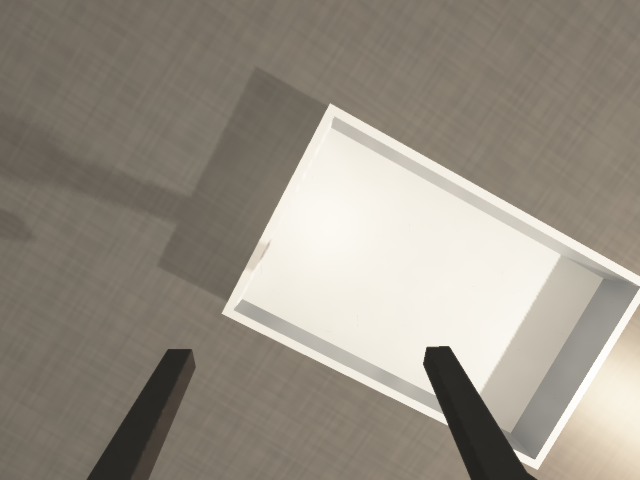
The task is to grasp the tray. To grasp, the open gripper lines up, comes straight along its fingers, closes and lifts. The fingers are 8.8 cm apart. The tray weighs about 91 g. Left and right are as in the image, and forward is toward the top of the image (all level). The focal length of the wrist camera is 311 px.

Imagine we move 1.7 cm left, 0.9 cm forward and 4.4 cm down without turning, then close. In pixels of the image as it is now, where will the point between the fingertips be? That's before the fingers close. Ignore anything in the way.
(278, 301)

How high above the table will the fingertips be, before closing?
0.8 cm

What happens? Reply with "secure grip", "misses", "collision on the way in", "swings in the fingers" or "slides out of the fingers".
secure grip

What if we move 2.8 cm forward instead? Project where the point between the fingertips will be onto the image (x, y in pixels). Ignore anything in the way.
(310, 285)

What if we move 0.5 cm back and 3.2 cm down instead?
(310, 337)

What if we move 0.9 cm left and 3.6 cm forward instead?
(285, 265)
